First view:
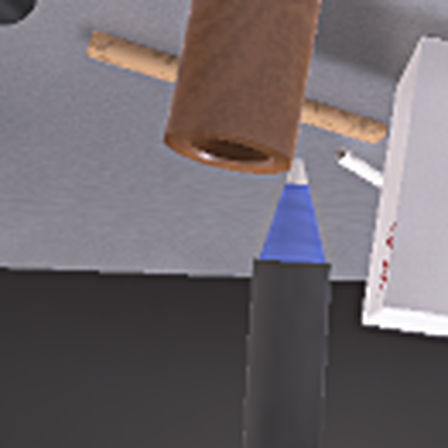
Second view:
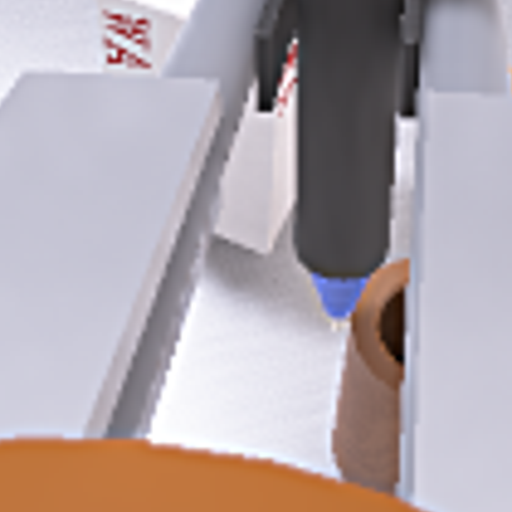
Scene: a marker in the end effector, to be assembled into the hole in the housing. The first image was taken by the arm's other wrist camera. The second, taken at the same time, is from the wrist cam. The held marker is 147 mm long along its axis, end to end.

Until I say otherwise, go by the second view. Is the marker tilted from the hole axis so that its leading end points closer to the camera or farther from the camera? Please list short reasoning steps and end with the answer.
If it were straight, the marker would be seen about 27° from end-on
It's seen about 39° from end-on
Its back end leans 39 - 27 = 12° farther from the camera, so its leading end points closer to the camera
=> Closer
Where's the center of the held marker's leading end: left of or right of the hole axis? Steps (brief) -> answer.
Leading end at [337, 328], hole at [425, 325]
Gap along the axis ≈ 0.3 mm
Pushed straight in, it lands at [337, 329]
Its miss has a component of 85.7 px left
Scale that way ≈ 6.24 px/mm
Offset = 85.7 / 6.24 = 13.7 mm
=> Left
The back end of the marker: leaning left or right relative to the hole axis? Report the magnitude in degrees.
Left, 5°
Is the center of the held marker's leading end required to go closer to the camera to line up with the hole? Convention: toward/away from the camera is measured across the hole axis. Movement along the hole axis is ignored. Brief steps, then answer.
The second view: leading end at [337, 328], hole at [425, 325]
The first view: leading end at [298, 159], hole at [229, 153]
Let g be the gap along the axis, d the offset away from the second view's camera, and s the offset to the right in the second view
s ≈ -13.7 mm
In the second view it looks -4.6 mm out along the axis: 0.47 g + 0.88 d + 0.06 s = -4.6
In the first view it looks -1.7 mm out along the axis: 0.96 g + 0.27 d + 0.06 s = -1.7
Solving: g = 0.3 mm, d = -4.5 mm
=> No
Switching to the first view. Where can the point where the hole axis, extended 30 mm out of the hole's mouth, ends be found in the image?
[200, 304]
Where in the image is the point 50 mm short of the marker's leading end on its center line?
[284, 418]
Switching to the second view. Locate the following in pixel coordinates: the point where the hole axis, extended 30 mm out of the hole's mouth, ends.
[450, 227]
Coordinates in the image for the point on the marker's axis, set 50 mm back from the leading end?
[347, 91]
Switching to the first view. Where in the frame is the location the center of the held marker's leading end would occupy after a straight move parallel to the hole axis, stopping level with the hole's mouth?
[298, 157]
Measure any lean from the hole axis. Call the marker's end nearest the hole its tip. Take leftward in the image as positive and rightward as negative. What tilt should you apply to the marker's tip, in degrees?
-7°
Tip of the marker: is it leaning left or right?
Left.
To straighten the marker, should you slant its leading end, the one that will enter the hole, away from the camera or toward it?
away
